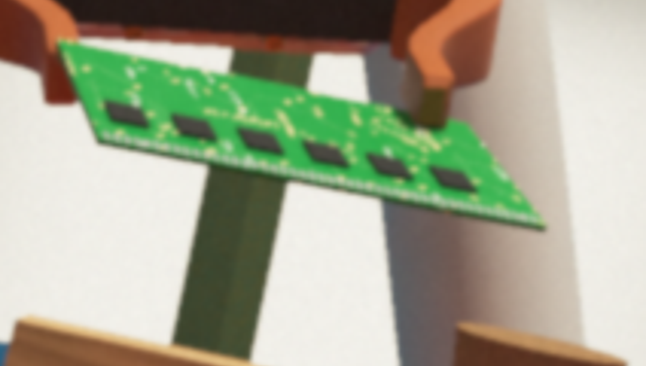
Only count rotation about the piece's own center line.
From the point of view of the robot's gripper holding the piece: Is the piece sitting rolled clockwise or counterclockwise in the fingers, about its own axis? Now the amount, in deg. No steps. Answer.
counterclockwise, 10 degrees
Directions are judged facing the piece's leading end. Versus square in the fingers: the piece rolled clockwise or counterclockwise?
clockwise
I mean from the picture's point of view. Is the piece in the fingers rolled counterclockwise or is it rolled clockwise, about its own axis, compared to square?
clockwise
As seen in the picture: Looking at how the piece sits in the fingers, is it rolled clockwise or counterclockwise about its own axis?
clockwise
